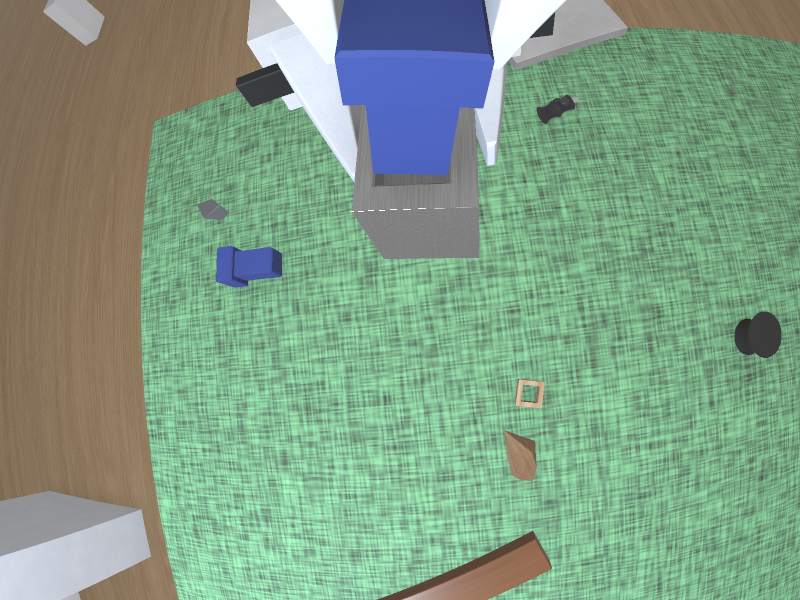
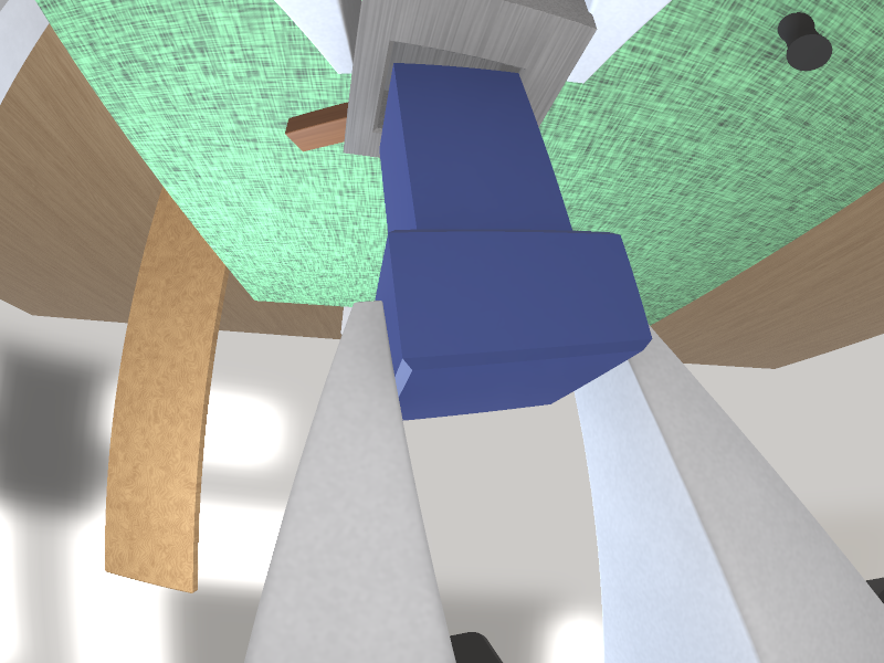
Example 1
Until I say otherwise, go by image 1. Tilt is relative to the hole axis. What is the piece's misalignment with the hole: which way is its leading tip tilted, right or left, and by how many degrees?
Left, 10 degrees

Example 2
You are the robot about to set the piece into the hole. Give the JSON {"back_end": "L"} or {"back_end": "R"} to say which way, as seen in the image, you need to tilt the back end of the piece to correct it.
{"back_end": "L"}
